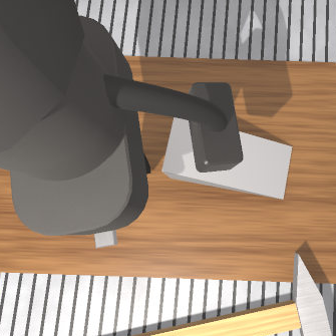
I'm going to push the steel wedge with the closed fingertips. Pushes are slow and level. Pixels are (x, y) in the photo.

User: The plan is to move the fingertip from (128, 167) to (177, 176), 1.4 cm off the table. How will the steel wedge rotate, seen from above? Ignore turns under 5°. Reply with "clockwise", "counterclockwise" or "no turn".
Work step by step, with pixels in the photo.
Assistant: In the photo, it goes mostly right.
The center of mass is at (214, 156).
The push's line passes below the center of mass.
Pushing right, below the center of mass, turns it counterclockwise.
Answer: counterclockwise
